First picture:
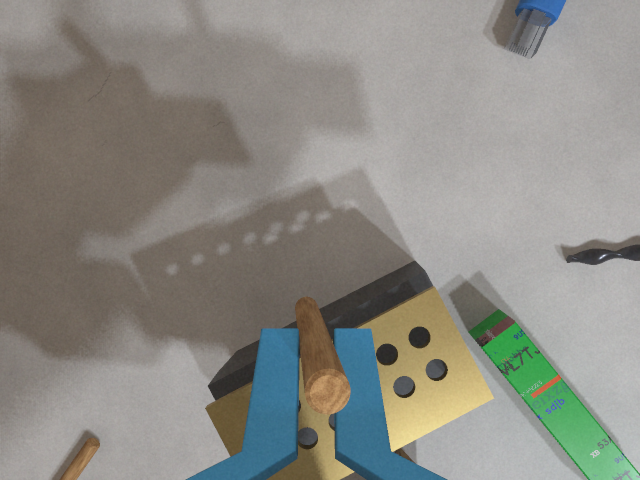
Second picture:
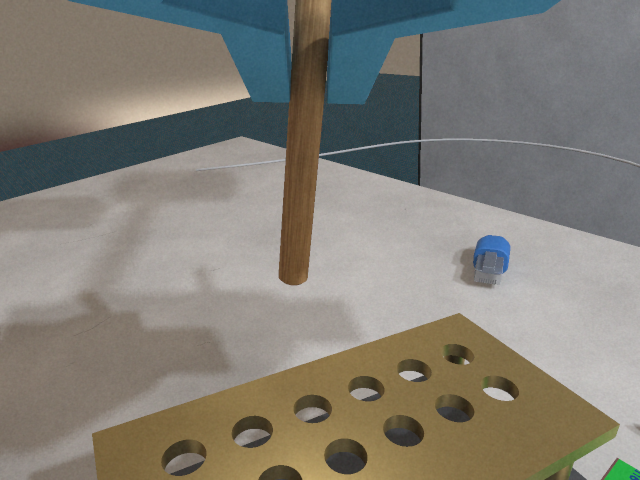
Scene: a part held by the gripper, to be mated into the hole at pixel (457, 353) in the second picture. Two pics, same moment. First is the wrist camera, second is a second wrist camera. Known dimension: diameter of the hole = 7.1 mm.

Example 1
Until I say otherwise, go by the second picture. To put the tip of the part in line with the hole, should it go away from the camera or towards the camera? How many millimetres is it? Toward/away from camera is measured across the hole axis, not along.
towards, 6 mm
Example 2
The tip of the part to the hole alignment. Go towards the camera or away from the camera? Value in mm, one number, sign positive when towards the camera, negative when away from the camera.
6
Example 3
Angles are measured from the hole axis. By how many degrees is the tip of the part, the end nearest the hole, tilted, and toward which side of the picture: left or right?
4° to the left
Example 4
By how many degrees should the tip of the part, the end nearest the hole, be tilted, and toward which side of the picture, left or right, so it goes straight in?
4° to the right
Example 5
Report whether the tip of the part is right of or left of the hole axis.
left
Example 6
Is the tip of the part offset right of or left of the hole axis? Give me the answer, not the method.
left
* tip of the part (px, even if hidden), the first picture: (306,307)
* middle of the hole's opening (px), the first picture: (419,337)
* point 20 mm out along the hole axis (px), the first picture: (434,353)
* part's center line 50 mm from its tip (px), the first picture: (317,352)
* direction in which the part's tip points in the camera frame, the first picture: [-0.06, -0.01, 1.00]
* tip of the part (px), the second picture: (292,279)
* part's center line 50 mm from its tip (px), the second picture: (311,44)
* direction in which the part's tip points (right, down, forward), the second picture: [-0.09, 0.91, 0.41]
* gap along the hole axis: 11 mm
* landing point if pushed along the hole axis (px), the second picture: (293,321)
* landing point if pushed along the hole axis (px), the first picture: (307,302)
